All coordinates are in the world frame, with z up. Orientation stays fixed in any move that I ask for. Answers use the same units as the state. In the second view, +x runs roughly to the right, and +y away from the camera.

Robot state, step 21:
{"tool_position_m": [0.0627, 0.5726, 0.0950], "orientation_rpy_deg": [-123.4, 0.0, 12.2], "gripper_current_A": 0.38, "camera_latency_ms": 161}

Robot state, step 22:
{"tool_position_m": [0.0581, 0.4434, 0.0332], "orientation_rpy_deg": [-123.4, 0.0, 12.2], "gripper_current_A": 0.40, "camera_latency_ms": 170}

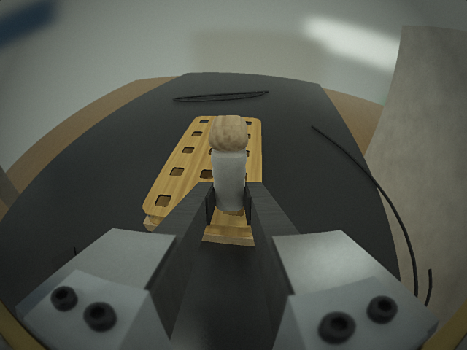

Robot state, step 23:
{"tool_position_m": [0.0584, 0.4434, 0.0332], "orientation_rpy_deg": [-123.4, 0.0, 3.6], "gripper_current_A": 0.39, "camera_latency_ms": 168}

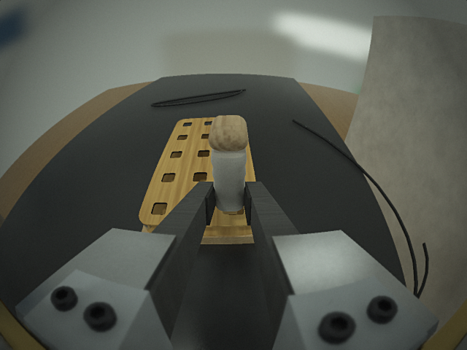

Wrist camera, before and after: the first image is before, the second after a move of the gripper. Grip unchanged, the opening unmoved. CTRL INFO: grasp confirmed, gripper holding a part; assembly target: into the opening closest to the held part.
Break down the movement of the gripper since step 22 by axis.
[0.0003, 0.0000, 0.0000]
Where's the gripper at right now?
[0.0584, 0.4434, 0.0332]
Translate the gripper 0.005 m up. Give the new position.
[0.0584, 0.4434, 0.0382]
